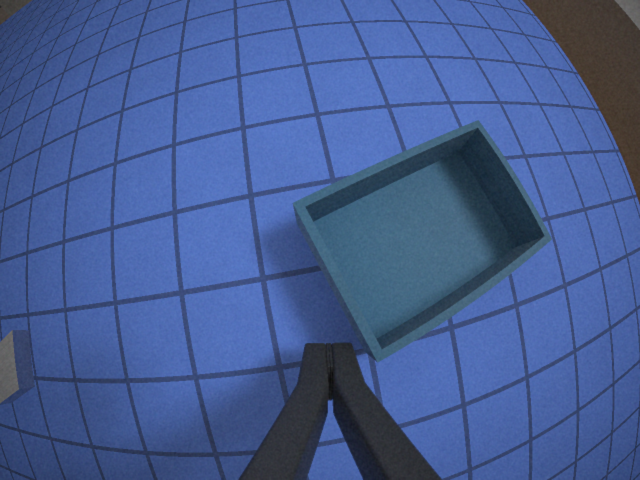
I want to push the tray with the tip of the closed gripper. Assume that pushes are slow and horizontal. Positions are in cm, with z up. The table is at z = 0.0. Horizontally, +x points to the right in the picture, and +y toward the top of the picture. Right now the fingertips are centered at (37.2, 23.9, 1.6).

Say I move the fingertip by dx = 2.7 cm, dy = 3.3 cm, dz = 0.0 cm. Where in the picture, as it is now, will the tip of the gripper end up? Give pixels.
(387, 286)

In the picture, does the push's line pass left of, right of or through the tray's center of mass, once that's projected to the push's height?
Through it

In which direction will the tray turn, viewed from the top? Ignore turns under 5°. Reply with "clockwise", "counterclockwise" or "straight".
straight

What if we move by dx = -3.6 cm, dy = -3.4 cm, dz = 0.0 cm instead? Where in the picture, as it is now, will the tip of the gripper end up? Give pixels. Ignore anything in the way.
(249, 426)

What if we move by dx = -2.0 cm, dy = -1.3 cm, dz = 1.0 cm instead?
(280, 392)
